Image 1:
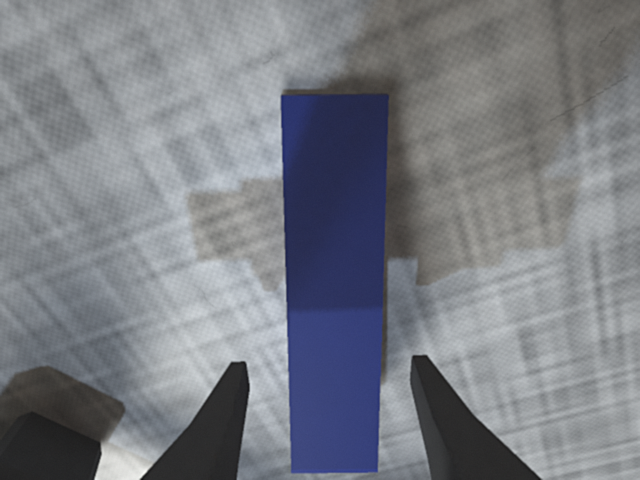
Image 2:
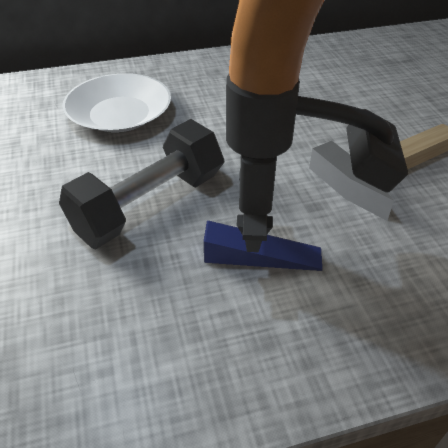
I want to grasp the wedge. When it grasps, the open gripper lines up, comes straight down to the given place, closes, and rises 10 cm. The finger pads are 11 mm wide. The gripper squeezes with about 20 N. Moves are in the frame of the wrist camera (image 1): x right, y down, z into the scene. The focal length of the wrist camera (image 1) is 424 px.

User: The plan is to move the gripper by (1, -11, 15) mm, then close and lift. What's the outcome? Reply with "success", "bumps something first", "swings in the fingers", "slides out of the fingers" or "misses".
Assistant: success

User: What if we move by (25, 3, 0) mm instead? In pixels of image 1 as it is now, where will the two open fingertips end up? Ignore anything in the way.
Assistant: (337, 386) and (499, 380)

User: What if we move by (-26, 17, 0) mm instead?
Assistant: (153, 436) and (315, 431)

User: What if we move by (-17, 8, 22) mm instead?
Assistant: (206, 376) and (343, 371)

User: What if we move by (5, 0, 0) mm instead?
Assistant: (265, 374) and (427, 368)

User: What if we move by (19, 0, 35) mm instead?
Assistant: (318, 343) and (443, 338)
